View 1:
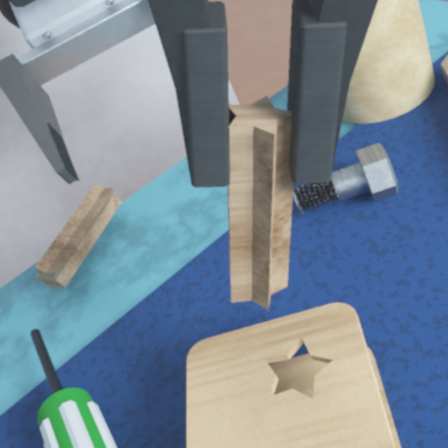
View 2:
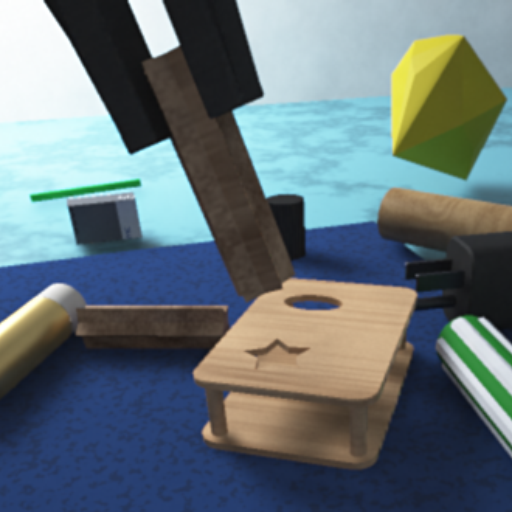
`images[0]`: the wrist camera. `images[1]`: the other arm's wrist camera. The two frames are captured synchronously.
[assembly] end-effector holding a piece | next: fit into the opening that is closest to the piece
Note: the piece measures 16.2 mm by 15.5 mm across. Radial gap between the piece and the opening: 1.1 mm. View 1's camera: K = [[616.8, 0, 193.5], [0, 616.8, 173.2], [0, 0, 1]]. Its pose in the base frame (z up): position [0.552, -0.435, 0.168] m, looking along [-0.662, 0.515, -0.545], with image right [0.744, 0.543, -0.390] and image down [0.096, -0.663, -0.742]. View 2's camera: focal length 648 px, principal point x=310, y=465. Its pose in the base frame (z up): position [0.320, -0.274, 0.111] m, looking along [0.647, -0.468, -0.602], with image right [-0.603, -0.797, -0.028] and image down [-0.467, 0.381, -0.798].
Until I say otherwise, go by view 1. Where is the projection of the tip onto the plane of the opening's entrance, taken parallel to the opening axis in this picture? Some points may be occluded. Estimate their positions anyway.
x=283, y=341
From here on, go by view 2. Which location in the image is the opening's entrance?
x=276, y=354
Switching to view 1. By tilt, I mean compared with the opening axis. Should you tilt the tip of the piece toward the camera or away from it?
toward
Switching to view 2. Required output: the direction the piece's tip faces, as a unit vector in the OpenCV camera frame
[0.35, 0.81, 0.48]
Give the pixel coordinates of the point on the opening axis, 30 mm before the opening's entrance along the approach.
x=270, y=252
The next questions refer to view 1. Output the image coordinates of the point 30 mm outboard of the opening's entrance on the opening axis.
x=260, y=301
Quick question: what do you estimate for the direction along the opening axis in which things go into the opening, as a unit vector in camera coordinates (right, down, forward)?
[0.39, 0.74, 0.55]
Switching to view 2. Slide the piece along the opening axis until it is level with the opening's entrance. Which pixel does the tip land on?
x=272, y=372
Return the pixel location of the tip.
x=266, y=288
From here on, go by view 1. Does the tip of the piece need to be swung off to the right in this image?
Yes.
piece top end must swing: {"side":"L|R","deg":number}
{"side":"L","deg":19}
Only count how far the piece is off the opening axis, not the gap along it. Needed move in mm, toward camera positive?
11 mm
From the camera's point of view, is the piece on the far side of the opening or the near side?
The far side
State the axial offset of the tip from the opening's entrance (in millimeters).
24
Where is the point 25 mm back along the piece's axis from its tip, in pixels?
x=256, y=217
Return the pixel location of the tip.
x=255, y=287
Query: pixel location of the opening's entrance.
x=295, y=369
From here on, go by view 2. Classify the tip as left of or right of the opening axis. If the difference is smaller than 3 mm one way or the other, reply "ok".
ok
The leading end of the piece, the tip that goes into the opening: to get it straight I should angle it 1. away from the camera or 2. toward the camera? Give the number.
1
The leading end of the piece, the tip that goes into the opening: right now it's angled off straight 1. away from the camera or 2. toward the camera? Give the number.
2
